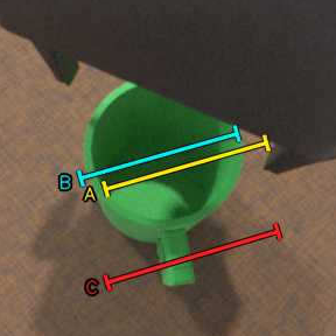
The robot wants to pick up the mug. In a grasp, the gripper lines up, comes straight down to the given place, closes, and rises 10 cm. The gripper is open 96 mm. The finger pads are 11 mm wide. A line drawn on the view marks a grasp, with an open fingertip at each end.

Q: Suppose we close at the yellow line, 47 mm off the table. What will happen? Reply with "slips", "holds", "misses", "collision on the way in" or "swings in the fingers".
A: collision on the way in
